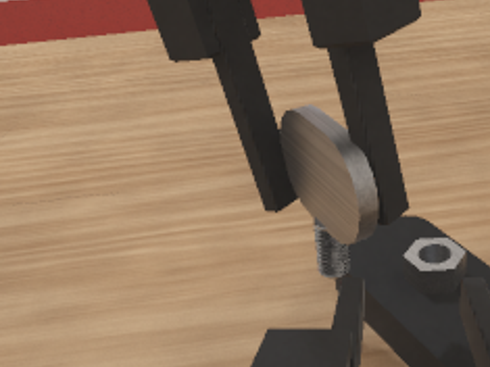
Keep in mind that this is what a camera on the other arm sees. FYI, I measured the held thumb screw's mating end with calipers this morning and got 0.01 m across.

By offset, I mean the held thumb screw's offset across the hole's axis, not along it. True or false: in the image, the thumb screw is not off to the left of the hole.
False

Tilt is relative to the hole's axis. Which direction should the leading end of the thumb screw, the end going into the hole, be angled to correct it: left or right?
right

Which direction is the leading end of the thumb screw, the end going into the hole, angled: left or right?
left

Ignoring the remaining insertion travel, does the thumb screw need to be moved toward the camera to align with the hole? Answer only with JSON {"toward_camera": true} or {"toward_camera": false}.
{"toward_camera": false}

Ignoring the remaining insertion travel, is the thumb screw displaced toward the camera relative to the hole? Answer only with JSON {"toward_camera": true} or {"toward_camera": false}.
{"toward_camera": true}
